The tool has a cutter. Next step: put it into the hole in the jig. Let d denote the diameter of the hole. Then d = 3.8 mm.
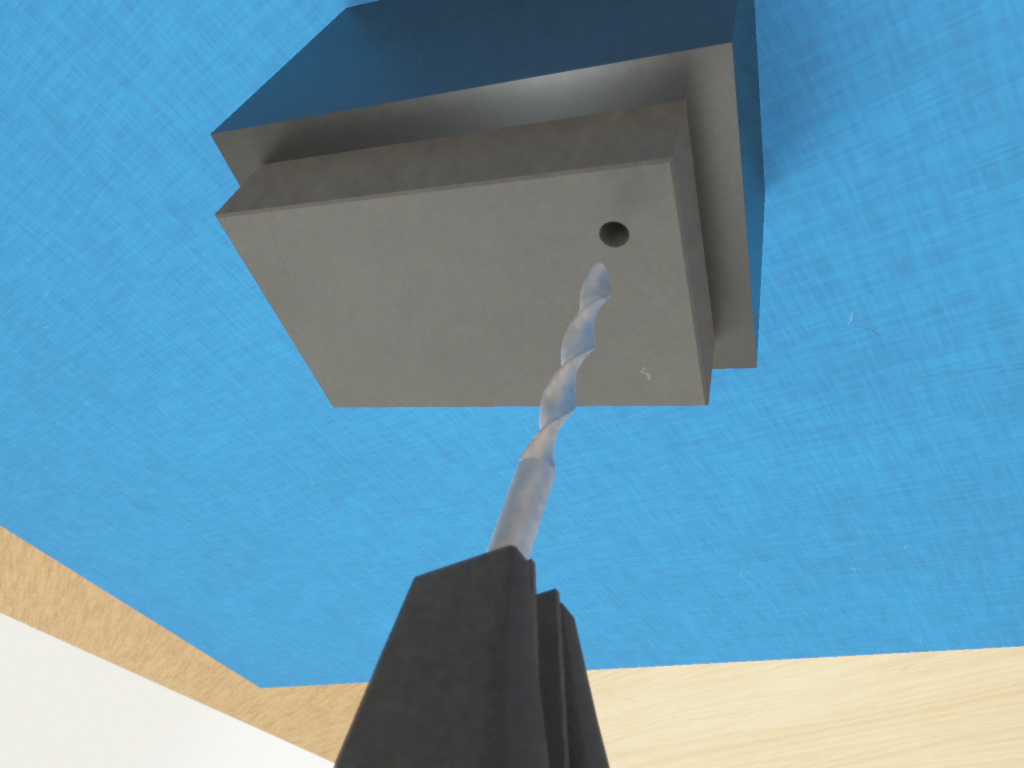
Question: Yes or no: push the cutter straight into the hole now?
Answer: Yes. It's lined up and straight, so guide it straight in.
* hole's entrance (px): (614, 234)
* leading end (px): (602, 274)
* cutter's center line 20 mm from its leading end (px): (560, 399)
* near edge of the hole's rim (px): (617, 222)
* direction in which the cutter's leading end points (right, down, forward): [0.28, -0.70, 0.65]
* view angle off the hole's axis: 35.3°
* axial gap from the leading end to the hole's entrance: 8.0 mm
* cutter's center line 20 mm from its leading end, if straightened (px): (567, 399)
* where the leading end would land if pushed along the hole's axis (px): (613, 234)
